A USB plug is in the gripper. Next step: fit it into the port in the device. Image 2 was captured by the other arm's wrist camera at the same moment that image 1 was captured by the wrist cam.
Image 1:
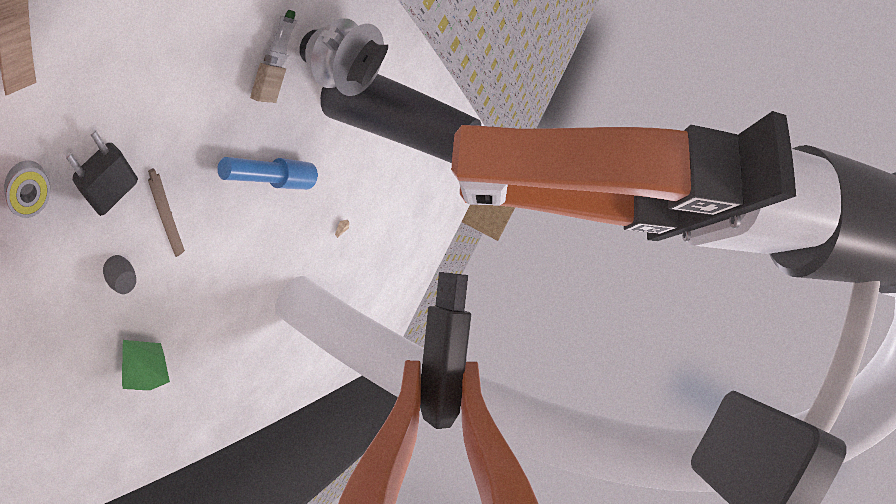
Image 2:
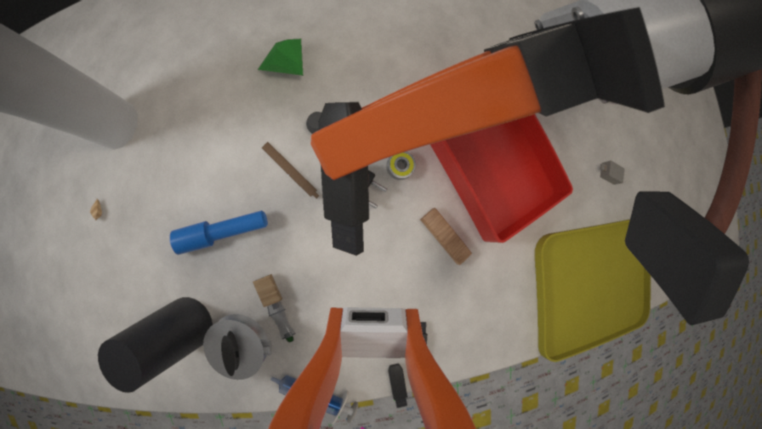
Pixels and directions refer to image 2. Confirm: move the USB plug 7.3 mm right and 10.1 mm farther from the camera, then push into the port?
No. That move goes the wrong way. Swing the USB plug's back end 4 degrees closer to the camera, pivoting on its tip. Roll it 37 degrees counterclockwise, as seen from its back end. Shift the USB plug 7.3 mm right and 10.1 mm closer to the camera. Then push it straight in.
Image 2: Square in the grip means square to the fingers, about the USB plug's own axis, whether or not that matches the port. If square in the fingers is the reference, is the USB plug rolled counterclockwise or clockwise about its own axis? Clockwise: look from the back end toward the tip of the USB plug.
Clockwise
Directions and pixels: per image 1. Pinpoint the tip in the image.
[453, 273]
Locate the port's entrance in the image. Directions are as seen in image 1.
[484, 199]
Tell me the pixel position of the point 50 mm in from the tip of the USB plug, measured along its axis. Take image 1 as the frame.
[437, 415]
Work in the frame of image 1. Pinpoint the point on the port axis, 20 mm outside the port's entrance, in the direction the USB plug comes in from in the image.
[482, 262]
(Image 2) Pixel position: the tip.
[348, 249]
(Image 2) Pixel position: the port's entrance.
[368, 316]
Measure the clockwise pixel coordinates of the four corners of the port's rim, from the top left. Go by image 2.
[352, 311], [385, 312], [385, 321], [351, 320]
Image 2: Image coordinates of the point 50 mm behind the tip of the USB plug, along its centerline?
[342, 110]
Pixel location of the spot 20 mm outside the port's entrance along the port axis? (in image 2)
[368, 272]
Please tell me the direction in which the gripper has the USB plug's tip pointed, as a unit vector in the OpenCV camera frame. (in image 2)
[0.01, 0.94, 0.34]
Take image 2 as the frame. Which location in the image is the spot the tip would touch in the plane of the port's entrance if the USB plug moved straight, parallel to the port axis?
[349, 300]
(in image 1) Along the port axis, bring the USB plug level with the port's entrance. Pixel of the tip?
[456, 203]
